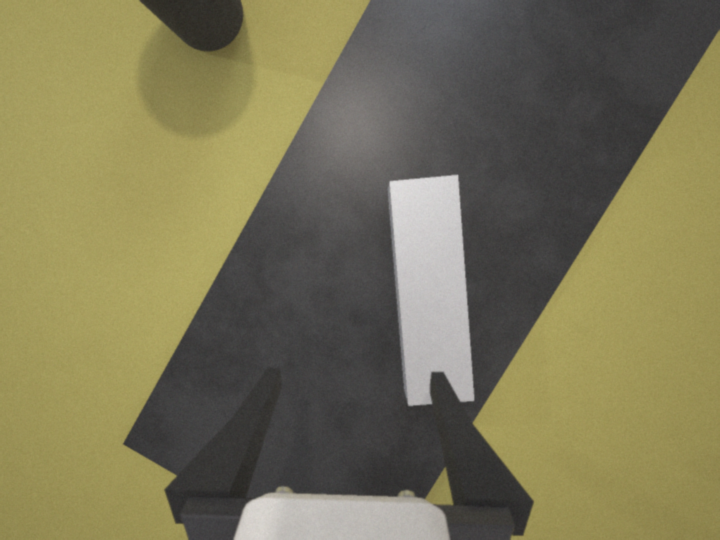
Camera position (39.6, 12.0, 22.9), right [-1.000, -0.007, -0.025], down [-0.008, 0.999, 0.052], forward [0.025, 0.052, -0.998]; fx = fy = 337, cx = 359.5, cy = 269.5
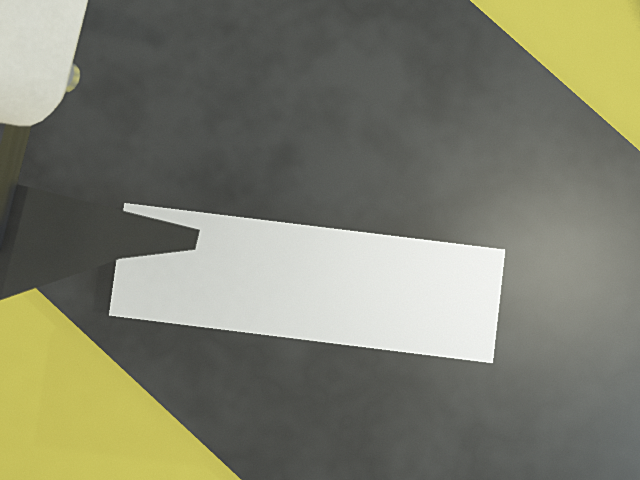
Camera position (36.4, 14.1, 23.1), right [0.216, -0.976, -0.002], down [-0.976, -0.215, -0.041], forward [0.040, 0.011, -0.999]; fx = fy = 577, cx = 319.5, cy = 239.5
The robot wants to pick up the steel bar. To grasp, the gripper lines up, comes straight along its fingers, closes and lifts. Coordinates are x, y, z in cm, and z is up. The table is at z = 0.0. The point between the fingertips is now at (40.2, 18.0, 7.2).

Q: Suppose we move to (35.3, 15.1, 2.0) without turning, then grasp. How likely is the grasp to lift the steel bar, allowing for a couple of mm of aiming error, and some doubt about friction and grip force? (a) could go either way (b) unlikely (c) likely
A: a
